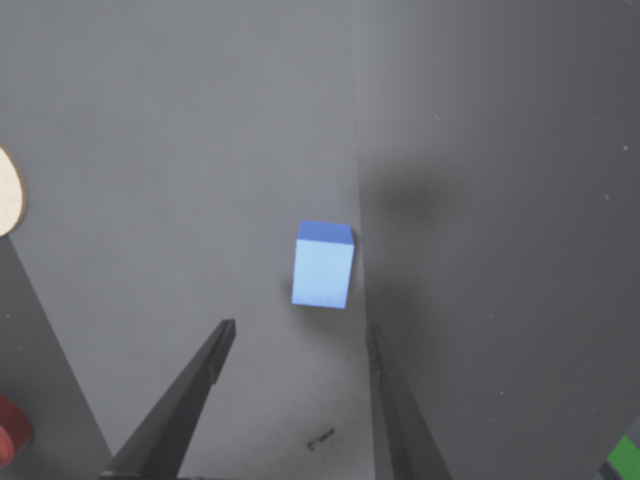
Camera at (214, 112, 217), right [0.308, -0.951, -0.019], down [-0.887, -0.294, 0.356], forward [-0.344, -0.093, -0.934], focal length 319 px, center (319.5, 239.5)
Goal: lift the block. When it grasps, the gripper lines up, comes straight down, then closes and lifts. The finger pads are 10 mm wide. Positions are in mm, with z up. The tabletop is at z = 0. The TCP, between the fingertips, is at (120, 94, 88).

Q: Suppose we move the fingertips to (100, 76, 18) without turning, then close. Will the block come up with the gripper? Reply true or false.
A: false

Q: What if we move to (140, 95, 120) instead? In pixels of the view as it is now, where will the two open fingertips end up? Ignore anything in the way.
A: (221, 335) and (391, 339)

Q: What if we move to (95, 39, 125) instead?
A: (326, 463) and (477, 468)

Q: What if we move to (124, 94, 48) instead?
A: (254, 280) and (360, 283)

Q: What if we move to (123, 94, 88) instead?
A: (237, 321) and (367, 324)
